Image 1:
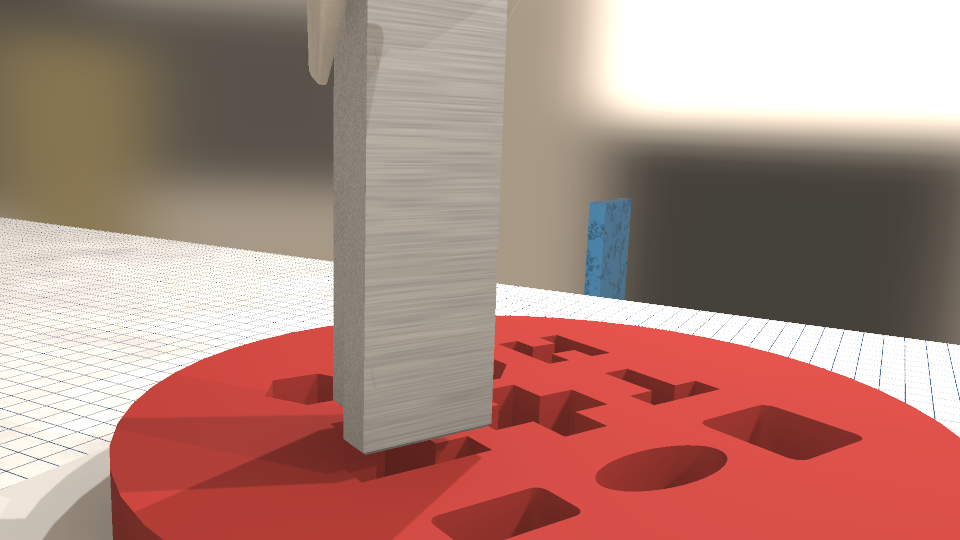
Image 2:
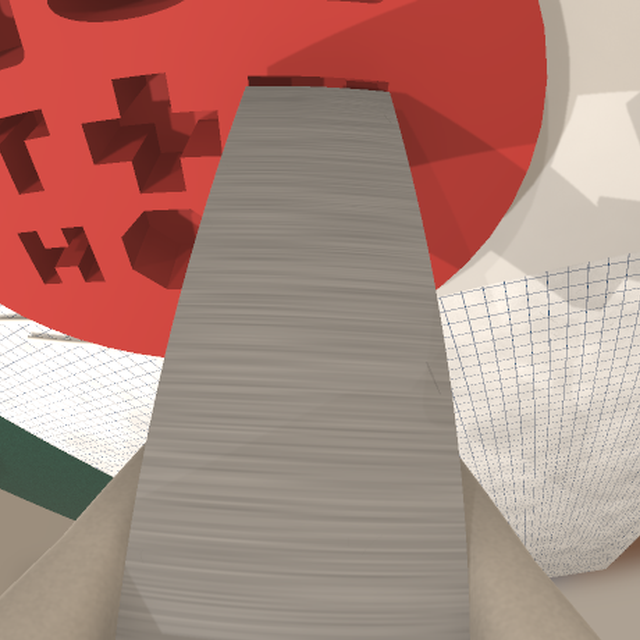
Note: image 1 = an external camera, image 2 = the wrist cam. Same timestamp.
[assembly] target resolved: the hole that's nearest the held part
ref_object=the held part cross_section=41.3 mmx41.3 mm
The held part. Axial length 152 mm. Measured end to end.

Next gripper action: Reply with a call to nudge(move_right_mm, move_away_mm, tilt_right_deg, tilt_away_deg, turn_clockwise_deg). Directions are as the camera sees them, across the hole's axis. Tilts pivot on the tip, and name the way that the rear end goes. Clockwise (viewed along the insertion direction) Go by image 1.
nudge(-0.1, 0.2, 0, 0, 0)
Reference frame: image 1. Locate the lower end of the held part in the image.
[393, 418]
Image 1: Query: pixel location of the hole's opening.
[392, 440]
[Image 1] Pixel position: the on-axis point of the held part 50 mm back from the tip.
[395, 250]
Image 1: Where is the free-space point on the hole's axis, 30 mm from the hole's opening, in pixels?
[394, 341]
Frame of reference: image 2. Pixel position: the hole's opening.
[316, 134]
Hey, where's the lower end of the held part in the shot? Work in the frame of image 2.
[315, 143]
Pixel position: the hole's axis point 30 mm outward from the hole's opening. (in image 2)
[313, 183]
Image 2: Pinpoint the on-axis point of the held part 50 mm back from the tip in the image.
[311, 243]
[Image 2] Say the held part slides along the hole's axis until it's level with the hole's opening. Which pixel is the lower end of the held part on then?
[316, 133]
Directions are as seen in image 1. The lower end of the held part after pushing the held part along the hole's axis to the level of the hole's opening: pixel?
[392, 440]
